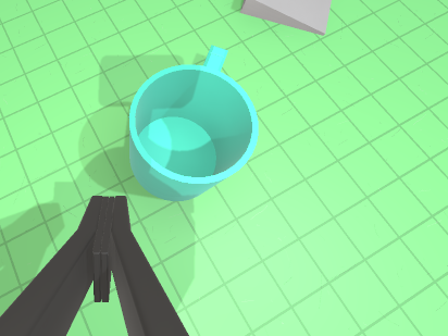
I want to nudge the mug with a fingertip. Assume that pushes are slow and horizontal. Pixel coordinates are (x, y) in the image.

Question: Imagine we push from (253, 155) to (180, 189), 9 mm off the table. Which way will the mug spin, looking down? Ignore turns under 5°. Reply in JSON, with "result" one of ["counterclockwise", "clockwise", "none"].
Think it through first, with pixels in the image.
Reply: In the image, it goes mostly left.
The center of mass is at (183, 136). Projected to the push's height, it's at (178, 146).
The push's line passes below the center of mass.
Pushing left, below the center of mass, turns it clockwise.
Answer: {"result": "clockwise"}
